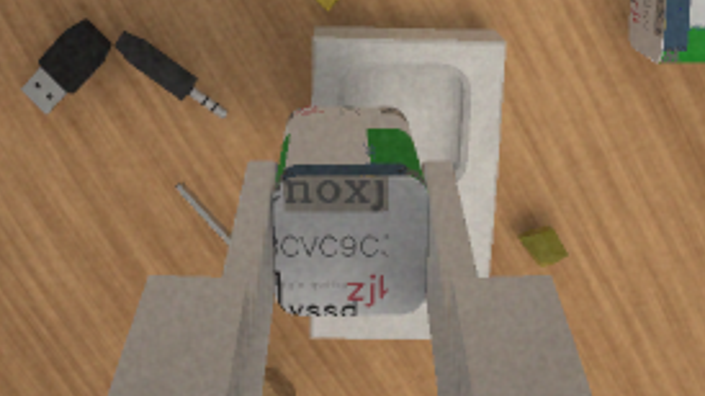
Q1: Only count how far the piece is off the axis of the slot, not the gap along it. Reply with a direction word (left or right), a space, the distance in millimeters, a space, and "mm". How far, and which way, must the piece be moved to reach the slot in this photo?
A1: right 16.9 mm
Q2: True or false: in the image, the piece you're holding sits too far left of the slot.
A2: True
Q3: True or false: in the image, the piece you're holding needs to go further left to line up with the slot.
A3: False
